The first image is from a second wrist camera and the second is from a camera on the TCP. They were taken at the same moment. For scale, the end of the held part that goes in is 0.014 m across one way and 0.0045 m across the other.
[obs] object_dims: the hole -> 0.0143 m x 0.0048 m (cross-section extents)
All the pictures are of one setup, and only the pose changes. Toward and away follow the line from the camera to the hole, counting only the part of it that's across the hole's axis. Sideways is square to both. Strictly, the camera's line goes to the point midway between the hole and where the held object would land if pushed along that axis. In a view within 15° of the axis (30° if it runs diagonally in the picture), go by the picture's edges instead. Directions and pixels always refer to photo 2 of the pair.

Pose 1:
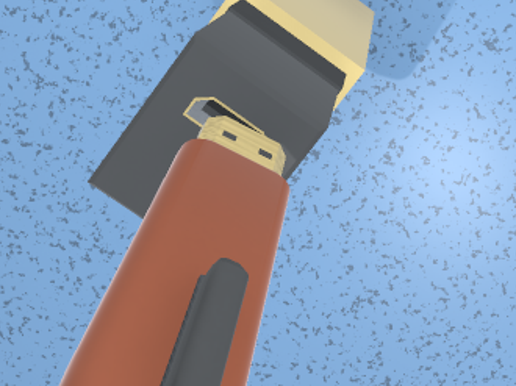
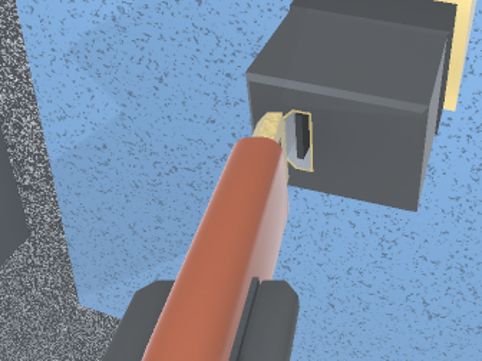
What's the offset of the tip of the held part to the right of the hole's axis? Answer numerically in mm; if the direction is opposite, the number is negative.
-3.6

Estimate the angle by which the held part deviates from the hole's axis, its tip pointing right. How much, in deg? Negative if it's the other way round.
-7

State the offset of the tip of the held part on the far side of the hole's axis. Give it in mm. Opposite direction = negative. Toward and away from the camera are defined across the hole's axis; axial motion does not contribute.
-2.1

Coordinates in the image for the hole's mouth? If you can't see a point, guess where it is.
(297, 140)

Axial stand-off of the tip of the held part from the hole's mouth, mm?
5.2 mm

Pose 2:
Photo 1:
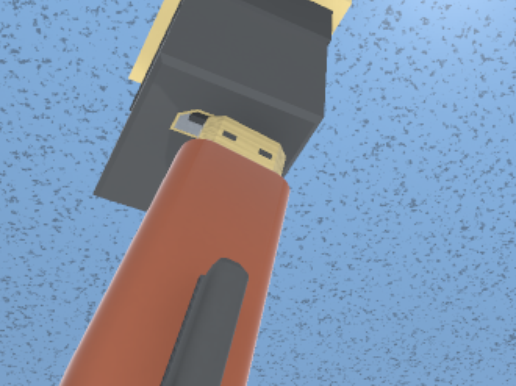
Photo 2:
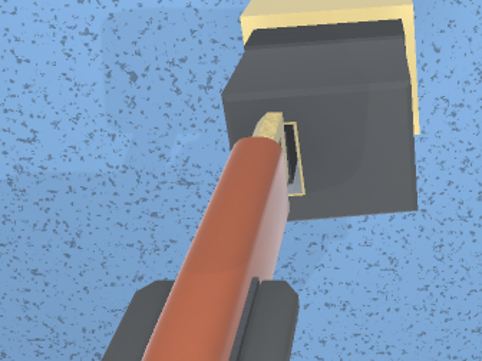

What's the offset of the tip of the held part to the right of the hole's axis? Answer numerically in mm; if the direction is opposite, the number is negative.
-2.7

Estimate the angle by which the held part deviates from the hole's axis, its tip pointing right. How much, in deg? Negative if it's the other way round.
1

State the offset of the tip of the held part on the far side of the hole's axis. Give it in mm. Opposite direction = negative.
-3.1

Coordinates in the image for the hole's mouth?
(285, 160)

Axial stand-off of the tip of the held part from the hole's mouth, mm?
0.9 mm

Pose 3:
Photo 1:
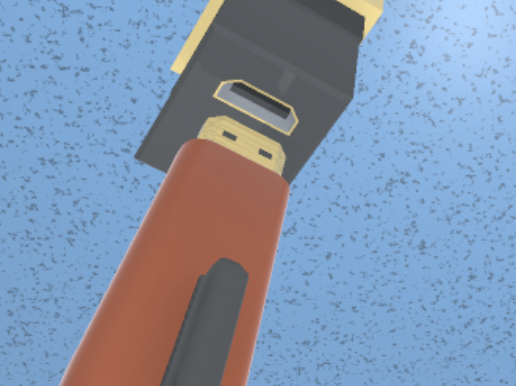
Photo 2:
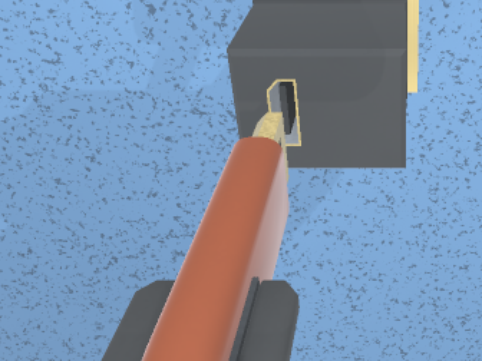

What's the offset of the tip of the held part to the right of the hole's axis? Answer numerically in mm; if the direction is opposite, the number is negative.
0.0

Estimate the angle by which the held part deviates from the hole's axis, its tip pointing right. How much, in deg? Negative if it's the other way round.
0

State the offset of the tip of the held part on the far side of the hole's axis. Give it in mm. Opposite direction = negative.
0.0

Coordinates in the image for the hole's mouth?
(283, 113)

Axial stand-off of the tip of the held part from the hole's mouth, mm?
10.1 mm
